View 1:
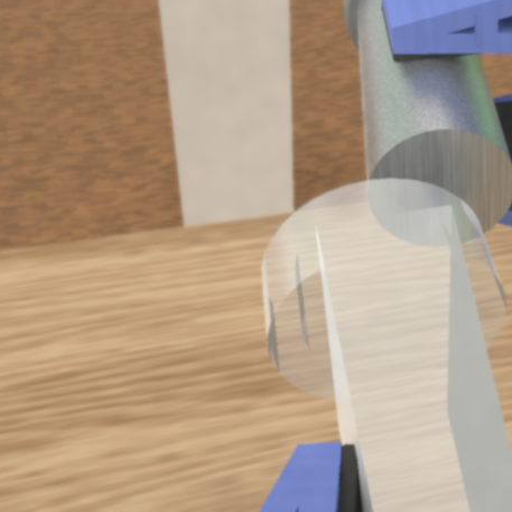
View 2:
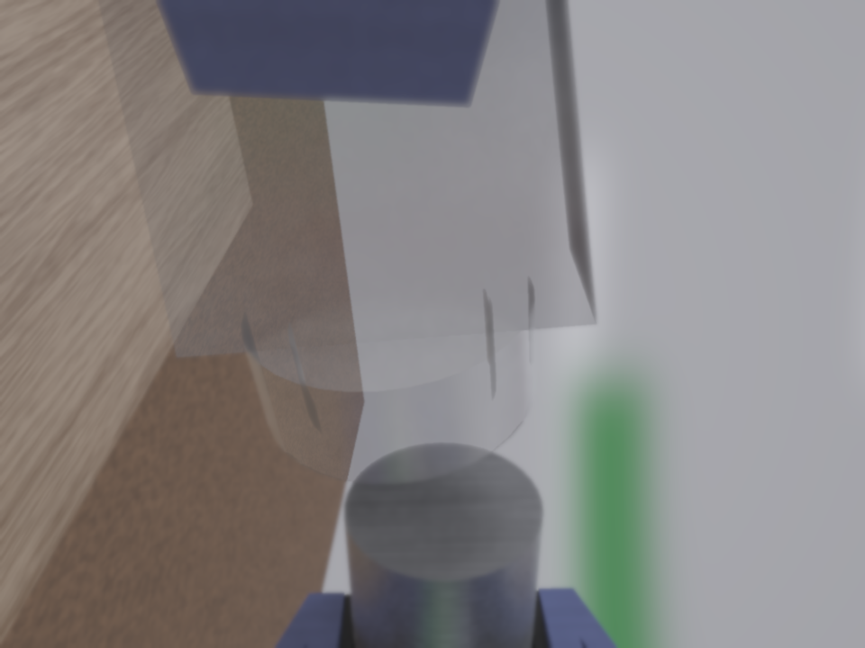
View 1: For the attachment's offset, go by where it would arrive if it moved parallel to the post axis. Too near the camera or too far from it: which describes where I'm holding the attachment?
Too far from it.
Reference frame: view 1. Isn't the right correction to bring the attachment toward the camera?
Yes
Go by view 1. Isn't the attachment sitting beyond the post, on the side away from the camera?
Yes
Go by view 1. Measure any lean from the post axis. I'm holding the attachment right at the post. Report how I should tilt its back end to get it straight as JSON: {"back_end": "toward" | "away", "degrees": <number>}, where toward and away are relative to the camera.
{"back_end": "toward", "degrees": 5.5}
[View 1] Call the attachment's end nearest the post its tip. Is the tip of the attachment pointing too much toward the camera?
Yes
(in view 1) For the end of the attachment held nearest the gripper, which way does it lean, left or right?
right
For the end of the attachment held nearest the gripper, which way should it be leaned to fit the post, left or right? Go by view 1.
left
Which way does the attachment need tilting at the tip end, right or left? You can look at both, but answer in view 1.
Right
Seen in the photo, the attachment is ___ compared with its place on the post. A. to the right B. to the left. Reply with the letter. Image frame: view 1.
B
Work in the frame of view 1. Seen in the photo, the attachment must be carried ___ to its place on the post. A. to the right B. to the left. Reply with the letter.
A
